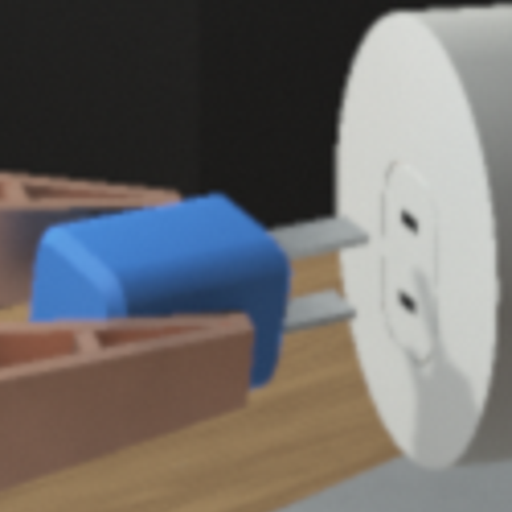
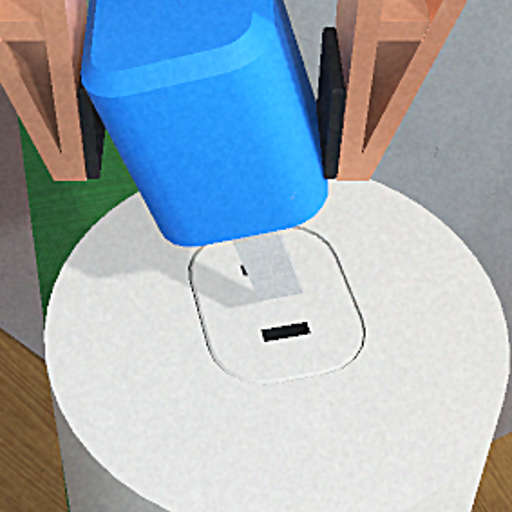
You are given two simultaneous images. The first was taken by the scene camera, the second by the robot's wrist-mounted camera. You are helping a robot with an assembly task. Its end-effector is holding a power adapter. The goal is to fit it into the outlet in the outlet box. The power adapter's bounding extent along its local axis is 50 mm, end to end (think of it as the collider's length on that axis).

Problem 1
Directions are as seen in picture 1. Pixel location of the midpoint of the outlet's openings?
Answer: (409,262)
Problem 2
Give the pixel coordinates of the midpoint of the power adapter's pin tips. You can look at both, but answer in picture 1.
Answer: (352,266)
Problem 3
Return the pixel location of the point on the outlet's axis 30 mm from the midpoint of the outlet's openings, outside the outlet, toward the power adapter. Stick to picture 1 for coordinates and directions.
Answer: (218,280)
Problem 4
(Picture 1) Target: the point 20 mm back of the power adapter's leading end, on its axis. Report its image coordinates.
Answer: (242,290)
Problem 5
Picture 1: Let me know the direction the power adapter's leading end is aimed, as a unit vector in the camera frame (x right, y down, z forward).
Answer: [0.79, -0.18, 0.59]
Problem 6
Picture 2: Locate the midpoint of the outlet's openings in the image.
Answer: (274,298)
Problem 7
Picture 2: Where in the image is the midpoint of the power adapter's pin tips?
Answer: (279,258)
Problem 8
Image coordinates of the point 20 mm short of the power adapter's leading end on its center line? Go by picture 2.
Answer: (242,169)
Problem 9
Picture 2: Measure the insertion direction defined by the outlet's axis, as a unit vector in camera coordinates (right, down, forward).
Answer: [0.00, 0.77, 0.64]
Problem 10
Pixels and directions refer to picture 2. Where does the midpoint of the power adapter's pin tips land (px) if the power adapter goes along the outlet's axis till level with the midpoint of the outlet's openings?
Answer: (276,298)
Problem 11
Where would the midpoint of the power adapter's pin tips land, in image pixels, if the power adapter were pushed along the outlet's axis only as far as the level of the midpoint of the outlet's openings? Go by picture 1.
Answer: (408,261)
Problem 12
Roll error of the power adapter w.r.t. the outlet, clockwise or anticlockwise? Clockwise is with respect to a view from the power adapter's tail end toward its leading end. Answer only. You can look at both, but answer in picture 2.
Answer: clockwise
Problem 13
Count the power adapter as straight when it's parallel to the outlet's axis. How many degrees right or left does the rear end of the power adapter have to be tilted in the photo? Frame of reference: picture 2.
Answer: 16° right.
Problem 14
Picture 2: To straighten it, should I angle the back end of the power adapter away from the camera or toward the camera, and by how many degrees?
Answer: Away from the camera, 5 degrees
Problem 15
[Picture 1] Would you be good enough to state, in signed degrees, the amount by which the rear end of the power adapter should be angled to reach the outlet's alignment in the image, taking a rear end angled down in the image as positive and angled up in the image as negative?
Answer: -6°
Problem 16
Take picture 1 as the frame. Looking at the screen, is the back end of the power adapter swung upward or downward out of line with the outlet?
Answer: downward
